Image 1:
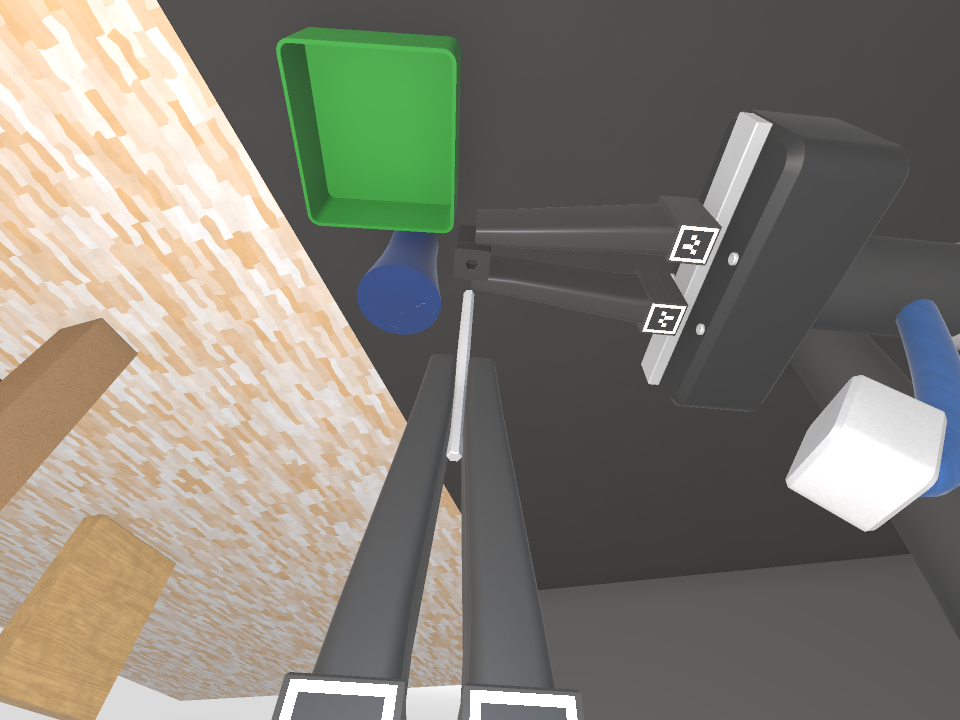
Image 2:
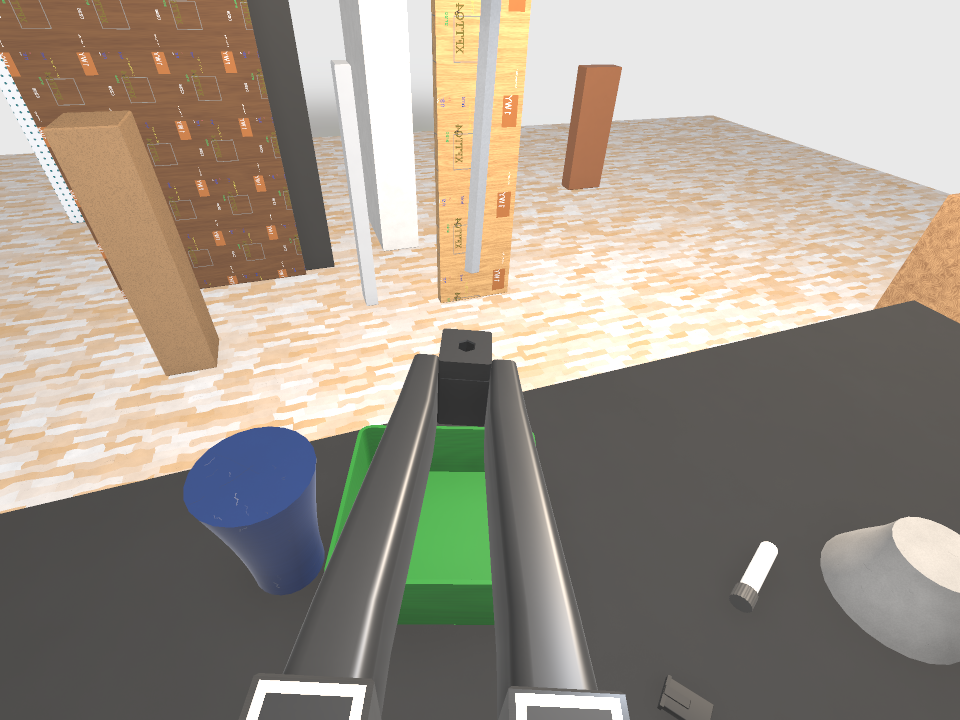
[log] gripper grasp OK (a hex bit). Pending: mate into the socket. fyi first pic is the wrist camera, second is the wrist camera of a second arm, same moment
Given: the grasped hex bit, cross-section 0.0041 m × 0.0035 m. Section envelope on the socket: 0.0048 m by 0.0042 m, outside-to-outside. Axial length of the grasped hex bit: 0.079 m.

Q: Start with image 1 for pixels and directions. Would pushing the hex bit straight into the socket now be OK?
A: Yes. It's lined up and straight, so guide it straight in.
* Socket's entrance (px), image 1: (471, 265)
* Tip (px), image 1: (469, 293)
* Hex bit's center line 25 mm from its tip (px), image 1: (465, 331)
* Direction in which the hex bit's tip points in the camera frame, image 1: [0.03, -0.63, 0.78]
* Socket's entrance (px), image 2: (466, 345)
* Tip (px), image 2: (471, 270)
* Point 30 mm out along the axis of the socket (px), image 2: (473, 243)
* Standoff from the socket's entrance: 23.0 mm
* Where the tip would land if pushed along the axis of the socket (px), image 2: (466, 345)
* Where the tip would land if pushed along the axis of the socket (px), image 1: (471, 265)
